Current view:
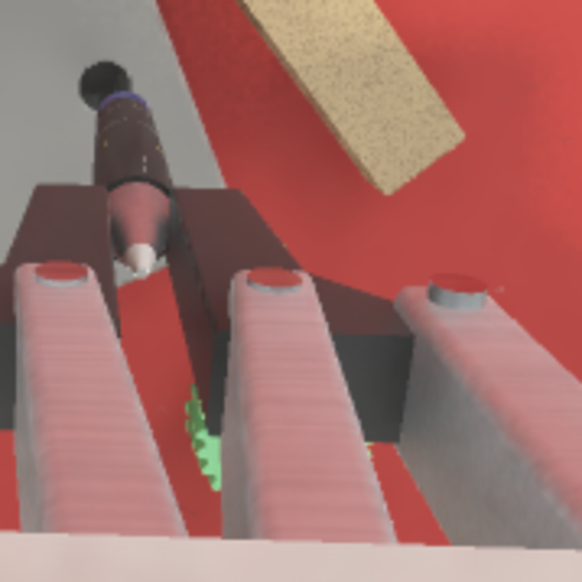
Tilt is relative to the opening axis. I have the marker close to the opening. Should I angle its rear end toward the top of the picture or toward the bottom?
Bottom

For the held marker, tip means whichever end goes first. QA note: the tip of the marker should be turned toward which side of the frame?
Left

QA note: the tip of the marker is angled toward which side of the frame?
Right
